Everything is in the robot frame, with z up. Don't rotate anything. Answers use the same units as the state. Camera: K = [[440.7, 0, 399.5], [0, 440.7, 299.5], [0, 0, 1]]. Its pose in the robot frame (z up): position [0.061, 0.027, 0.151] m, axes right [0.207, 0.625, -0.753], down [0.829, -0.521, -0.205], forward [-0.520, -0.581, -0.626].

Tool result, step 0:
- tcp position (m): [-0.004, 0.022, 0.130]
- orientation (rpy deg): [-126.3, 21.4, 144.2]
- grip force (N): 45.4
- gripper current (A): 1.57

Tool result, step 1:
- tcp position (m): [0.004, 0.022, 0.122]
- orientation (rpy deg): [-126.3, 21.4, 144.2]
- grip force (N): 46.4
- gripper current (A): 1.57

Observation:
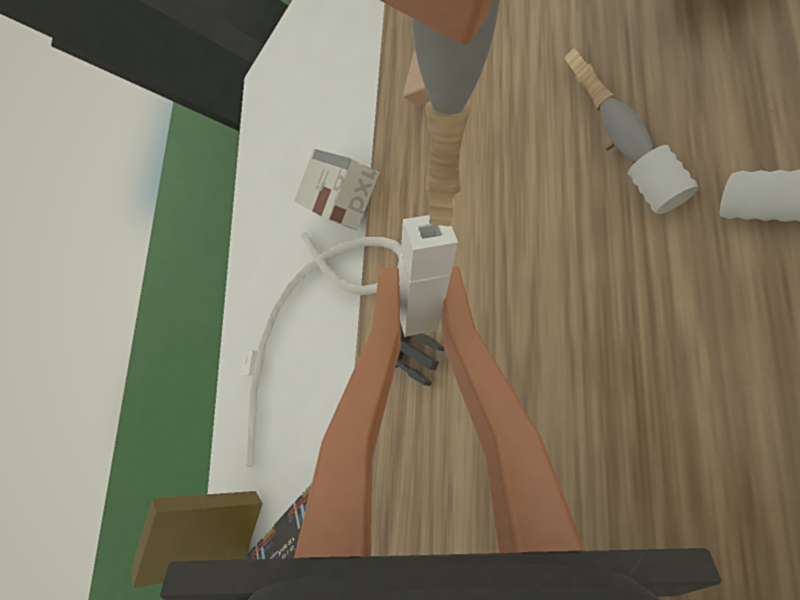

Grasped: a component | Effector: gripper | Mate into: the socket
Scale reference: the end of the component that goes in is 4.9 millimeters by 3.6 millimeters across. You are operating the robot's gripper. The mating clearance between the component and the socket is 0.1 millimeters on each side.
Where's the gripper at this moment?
[0.004, 0.022, 0.122]

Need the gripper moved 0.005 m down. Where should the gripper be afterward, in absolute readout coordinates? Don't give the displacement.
[0.004, 0.022, 0.117]
